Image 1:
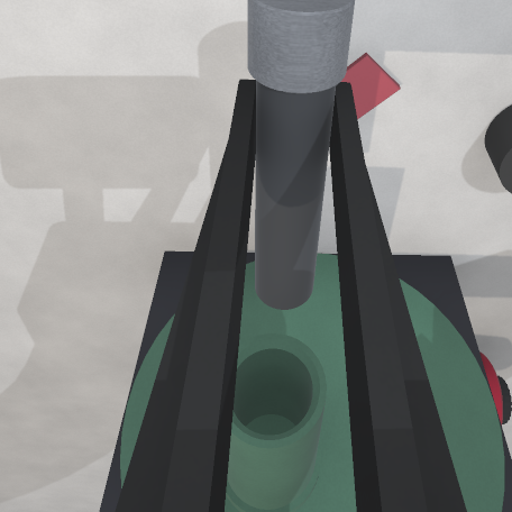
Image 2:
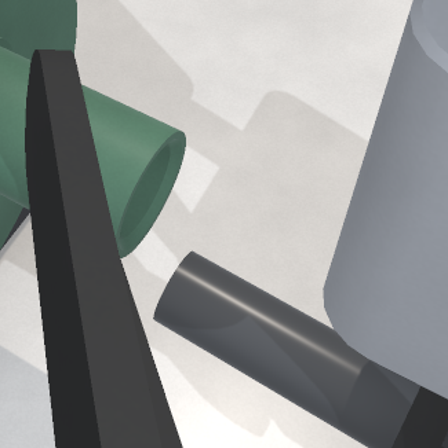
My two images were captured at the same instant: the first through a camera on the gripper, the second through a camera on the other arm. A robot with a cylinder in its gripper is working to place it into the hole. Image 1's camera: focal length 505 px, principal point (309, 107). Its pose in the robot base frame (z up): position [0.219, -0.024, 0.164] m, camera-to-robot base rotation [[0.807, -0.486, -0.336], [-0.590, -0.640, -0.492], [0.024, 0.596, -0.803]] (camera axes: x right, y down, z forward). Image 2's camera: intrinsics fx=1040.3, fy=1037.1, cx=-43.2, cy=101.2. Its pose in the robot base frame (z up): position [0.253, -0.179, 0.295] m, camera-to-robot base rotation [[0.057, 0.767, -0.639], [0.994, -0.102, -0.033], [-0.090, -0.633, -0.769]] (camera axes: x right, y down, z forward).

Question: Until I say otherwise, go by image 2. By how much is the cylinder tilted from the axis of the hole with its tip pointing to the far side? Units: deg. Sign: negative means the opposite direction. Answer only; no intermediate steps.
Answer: -1.5

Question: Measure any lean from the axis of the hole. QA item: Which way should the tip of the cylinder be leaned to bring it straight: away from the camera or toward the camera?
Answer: The tip should be leaned 1.5° away from the camera.

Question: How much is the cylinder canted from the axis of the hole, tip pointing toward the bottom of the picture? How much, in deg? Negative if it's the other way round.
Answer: -1.6

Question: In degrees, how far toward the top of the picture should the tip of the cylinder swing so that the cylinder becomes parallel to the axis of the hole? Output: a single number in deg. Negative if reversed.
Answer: -1.6

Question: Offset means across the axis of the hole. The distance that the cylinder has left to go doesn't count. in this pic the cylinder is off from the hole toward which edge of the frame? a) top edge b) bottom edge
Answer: b

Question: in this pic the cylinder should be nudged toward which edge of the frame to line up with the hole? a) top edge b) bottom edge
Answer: a

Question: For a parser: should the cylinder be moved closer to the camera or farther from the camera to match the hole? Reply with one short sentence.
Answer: It should be moved closer to the camera.

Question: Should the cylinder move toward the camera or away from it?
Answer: toward
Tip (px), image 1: (284, 283)
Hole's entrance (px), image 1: (271, 385)
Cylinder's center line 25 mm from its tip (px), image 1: (287, 232)
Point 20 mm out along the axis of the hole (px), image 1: (272, 351)
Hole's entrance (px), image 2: (151, 195)
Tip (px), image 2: (173, 285)
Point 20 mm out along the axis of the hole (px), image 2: (230, 235)
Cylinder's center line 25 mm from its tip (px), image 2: (266, 339)
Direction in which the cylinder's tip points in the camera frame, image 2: [-0.80, -0.44, 0.41]
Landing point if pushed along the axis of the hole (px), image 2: (139, 267)
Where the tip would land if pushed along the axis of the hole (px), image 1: (283, 300)
